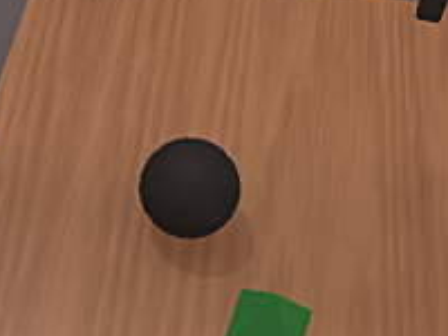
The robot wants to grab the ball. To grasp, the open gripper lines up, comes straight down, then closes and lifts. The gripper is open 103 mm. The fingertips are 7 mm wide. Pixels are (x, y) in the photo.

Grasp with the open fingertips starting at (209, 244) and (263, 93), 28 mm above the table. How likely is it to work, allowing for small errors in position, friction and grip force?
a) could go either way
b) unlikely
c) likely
b
